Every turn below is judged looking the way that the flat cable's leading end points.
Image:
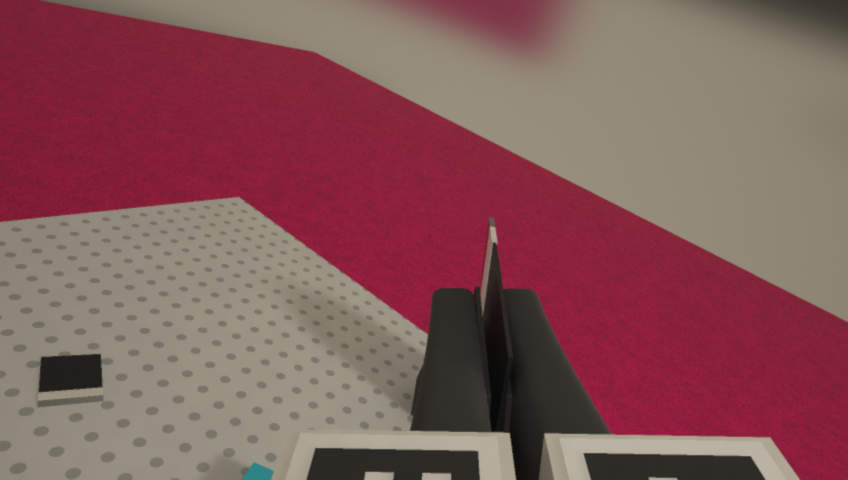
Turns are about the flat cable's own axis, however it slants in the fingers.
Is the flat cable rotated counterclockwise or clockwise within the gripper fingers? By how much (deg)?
4° clockwise
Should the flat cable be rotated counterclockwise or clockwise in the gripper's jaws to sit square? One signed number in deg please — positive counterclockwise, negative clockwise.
+4
